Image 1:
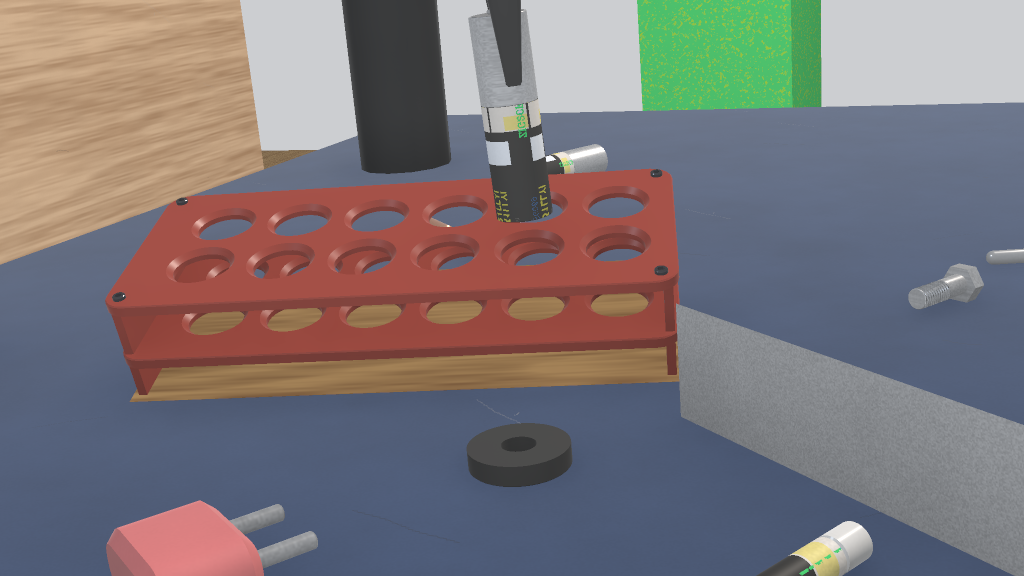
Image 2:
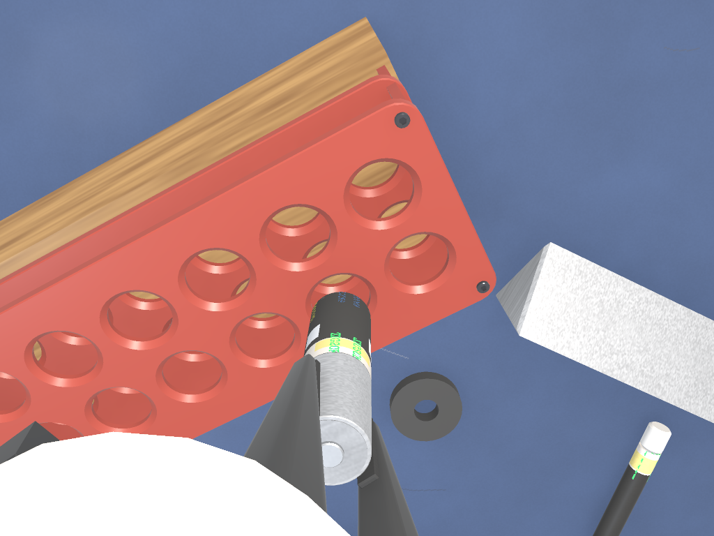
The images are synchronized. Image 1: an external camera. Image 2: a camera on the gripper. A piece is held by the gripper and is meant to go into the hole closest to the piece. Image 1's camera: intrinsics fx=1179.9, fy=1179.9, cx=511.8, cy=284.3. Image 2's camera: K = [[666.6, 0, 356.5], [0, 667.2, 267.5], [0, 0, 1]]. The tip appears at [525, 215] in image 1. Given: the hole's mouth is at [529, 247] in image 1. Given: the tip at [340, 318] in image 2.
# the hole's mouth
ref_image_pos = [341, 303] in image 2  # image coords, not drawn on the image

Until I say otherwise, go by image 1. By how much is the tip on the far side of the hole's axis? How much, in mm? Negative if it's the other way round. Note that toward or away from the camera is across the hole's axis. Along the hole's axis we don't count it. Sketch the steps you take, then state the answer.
Image 1: tip at [525, 215], hole at [529, 247]
Image 2: tip at [340, 318], hole at [341, 303]
Let g be the gap along the axis, d the offset away from image 1's camera, and s the offset to the right in image 1
s ≈ -0.2 mm
In image 1 it looks 10.4 mm out along the axis: 0.86 g + 0.5 d = 10.4
In image 2 it looks 4.6 mm out along the axis: 0.61 g - 0.72 d - 0.33 s = 4.6
Solving: g = 10.6 mm, d = 2.6 mm
Answer: 2.6

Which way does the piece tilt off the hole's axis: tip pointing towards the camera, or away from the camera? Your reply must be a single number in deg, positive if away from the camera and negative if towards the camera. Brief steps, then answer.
If it were straight, the piece would be seen about 61° from end-on
It's seen about 77° from end-on
Its rear end leans 77 - 61 = 16° away from the camera, so its tip points towards the camera
Answer: -16
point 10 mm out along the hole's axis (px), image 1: [526, 220]
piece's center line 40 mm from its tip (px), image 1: [508, 93]
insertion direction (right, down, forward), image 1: [0.11, 0.84, 0.53]
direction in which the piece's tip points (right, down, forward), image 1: [0.14, 0.95, 0.29]
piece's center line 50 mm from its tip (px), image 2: [332, 412]
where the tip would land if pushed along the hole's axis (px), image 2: [336, 298]
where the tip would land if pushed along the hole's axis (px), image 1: [528, 243]
